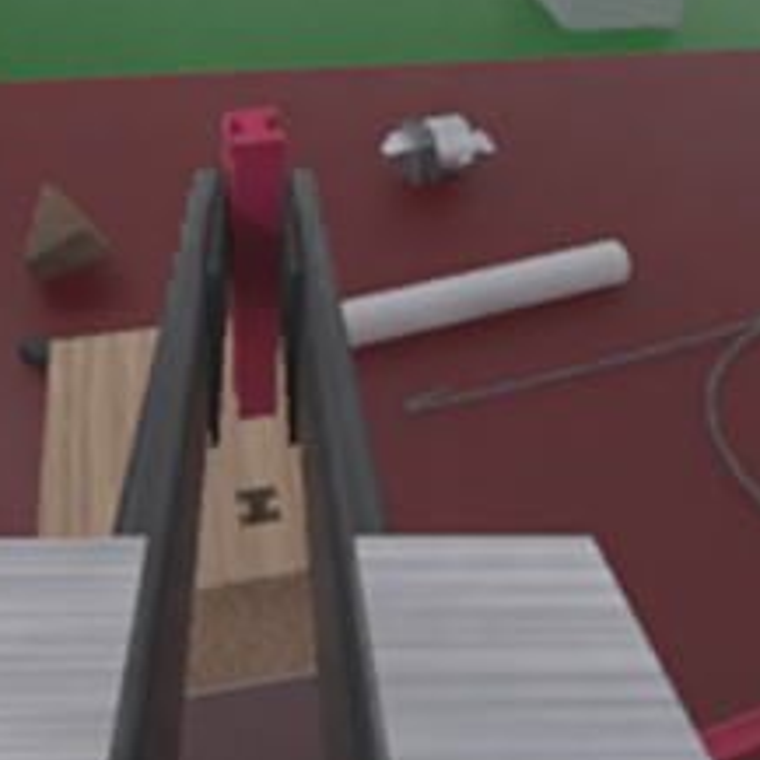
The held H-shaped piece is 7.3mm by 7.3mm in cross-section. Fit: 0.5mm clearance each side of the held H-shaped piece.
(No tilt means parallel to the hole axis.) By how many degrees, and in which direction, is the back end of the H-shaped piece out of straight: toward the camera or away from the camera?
9°, toward the camera

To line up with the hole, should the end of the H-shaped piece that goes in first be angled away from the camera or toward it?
toward

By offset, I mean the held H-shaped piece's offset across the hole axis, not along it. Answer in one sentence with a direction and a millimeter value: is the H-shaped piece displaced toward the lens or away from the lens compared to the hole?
It is displaced 4.4 mm away from the lens.

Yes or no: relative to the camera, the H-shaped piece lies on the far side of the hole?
Yes

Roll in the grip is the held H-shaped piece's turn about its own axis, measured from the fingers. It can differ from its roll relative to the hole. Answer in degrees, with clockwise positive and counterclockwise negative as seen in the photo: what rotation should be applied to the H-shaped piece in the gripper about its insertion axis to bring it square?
+10°
